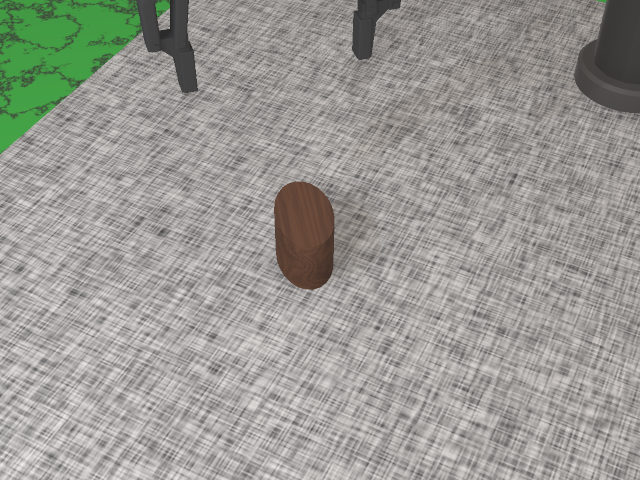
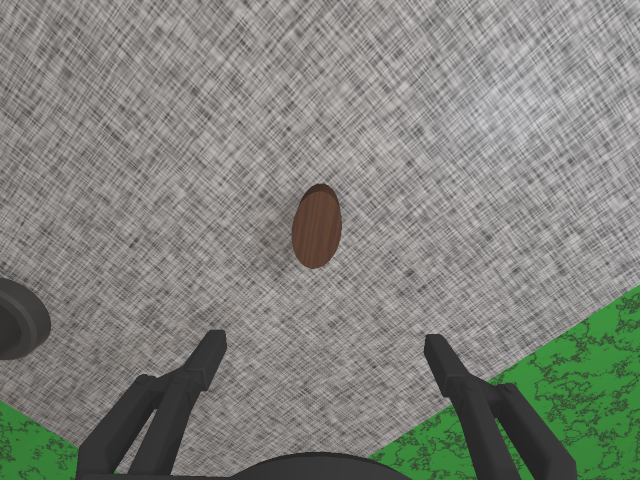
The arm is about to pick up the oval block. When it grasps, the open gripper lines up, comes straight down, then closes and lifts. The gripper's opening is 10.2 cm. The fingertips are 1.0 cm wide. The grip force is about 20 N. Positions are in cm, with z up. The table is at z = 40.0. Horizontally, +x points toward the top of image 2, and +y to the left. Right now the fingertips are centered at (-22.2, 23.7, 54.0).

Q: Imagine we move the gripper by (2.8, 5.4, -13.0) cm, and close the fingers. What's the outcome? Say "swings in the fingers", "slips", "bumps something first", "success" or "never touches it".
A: bumps something first

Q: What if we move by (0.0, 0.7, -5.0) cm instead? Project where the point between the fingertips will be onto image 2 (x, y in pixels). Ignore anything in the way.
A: (315, 293)

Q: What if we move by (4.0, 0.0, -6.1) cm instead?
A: (325, 231)

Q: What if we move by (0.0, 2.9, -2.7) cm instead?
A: (277, 311)

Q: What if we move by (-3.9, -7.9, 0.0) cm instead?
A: (467, 402)

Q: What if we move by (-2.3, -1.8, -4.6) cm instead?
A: (351, 326)

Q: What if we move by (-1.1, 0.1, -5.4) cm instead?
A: (323, 305)

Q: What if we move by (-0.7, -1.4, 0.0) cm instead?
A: (350, 352)

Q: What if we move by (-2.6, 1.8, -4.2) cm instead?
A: (297, 333)
